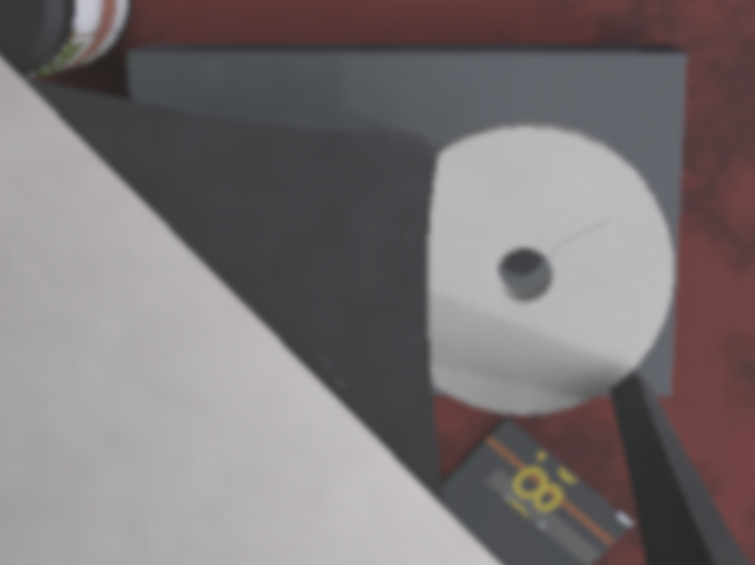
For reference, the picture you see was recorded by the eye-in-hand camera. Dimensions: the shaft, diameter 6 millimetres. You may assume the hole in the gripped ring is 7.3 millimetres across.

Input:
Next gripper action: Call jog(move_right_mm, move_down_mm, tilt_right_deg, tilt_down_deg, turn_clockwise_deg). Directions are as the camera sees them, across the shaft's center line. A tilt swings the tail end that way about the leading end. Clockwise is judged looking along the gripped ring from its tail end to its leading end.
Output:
jog(-0.3, 0.3, 0, 0, 0)
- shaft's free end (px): x=521, y=254
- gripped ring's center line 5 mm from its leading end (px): x=524, y=274
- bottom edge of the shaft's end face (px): x=521, y=275
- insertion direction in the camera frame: [0.03, -0.25, 0.97]
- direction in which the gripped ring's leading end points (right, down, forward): [0.03, -0.25, 0.97]
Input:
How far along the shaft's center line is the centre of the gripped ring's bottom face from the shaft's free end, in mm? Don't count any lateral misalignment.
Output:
Unclear from nearly end-on: about 0 to 13 mm. A look from the side would settle it.
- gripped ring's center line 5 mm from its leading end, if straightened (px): x=524, y=274
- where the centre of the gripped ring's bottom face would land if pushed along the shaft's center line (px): x=523, y=252
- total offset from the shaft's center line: 0 mm
